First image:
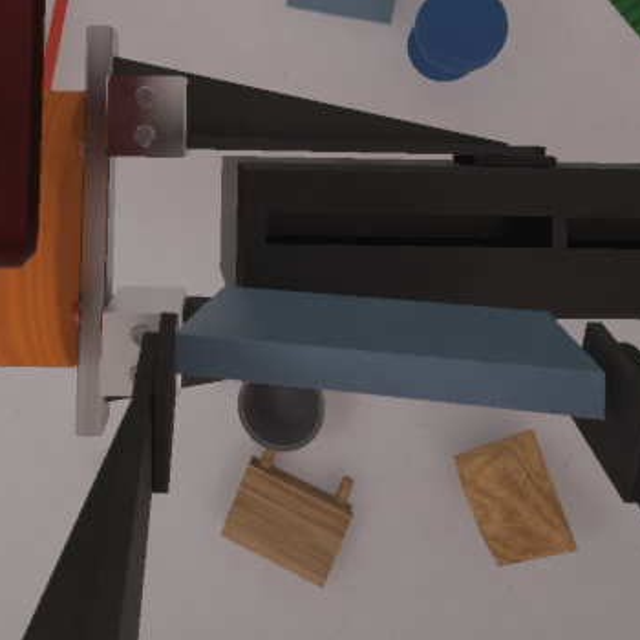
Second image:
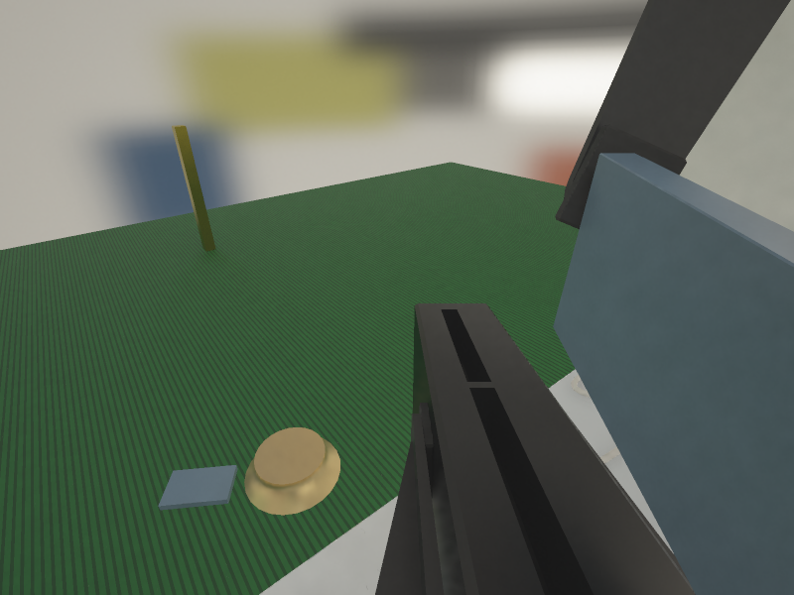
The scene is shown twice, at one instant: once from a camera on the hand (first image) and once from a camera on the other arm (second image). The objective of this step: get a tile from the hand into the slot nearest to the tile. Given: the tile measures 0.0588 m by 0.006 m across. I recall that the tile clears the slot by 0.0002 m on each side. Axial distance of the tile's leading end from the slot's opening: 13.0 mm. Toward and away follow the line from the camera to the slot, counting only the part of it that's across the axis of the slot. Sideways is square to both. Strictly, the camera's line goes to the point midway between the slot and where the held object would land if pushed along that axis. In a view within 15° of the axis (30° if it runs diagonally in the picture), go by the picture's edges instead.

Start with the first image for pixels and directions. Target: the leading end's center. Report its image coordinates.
(378, 314)
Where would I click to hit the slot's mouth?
(410, 230)
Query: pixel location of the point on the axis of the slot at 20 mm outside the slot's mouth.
(444, 243)
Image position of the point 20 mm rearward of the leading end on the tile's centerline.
(377, 342)
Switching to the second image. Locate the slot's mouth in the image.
(515, 466)
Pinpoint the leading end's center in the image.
(631, 440)
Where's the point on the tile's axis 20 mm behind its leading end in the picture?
(680, 338)
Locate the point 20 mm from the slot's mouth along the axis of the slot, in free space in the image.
(525, 370)
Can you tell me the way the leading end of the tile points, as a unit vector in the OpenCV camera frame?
[-0.01, 0.85, 0.53]
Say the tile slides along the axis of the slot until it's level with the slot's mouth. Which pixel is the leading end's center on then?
(618, 507)
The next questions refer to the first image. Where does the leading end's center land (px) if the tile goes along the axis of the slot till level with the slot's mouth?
(361, 299)
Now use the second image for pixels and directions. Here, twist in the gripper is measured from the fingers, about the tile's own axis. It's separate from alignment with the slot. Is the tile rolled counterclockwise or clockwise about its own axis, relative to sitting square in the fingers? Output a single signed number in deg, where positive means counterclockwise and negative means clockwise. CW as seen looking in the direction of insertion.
-1
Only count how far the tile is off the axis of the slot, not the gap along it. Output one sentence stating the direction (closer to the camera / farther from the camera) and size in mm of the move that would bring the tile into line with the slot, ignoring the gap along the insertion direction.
Move it 2 mm farther from the camera.
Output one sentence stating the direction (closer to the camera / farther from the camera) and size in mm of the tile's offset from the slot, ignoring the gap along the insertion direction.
The tile is 2 mm closer to the camera.
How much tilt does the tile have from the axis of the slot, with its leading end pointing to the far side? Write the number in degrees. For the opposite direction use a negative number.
13
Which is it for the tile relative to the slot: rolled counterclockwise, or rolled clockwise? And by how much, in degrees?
1° clockwise
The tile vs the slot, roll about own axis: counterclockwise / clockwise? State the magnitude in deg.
1° clockwise
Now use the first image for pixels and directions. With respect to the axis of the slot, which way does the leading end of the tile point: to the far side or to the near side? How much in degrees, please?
13° to the far side
